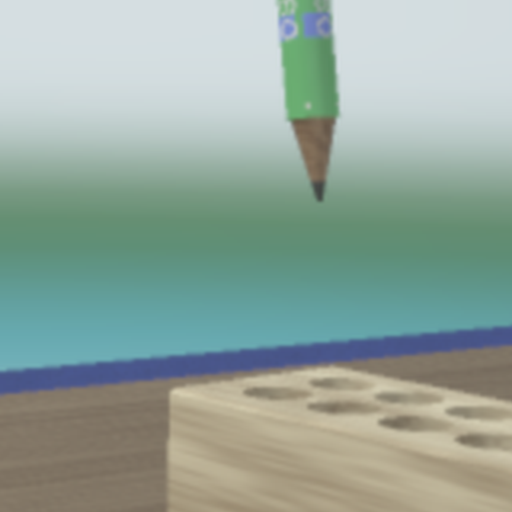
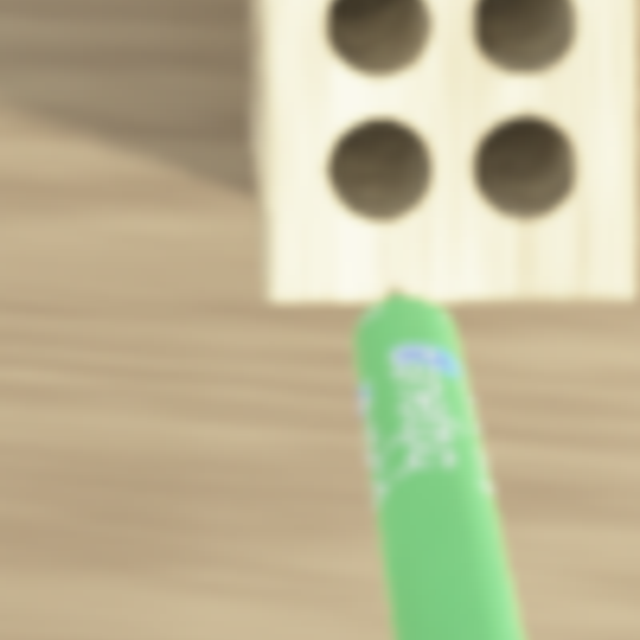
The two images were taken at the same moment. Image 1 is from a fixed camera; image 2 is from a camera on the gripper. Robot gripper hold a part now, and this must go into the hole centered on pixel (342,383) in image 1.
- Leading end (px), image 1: [319, 201]
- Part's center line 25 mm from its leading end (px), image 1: [307, 38]
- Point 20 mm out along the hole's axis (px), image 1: [344, 250]
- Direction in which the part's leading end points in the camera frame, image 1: [0.07, 0.99, -0.09]
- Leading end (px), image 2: [394, 289]
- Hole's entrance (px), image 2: [379, 169]
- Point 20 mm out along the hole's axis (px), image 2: [393, 208]
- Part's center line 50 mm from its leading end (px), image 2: [437, 524]
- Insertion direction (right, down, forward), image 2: [0.09, -0.20, 0.98]
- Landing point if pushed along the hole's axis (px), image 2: [376, 230]
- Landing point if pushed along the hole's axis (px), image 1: [317, 378]
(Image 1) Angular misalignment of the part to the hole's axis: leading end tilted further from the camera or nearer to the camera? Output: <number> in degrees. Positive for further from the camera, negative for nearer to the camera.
-5
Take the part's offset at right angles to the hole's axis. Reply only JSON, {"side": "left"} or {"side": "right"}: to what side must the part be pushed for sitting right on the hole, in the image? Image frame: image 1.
{"side": "right"}
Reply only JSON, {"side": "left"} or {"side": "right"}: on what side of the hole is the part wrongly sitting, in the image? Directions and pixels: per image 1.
{"side": "left"}
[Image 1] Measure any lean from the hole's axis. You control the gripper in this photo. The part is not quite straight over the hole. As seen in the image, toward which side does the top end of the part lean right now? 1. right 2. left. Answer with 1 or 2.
2
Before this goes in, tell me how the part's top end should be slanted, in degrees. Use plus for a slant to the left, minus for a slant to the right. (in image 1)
-5°
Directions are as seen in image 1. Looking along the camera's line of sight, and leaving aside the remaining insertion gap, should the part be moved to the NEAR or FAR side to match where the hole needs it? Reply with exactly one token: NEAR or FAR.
NEAR
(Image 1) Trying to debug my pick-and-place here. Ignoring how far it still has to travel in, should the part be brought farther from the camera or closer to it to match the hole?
Closer
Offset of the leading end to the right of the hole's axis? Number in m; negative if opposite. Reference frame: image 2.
-0.0001
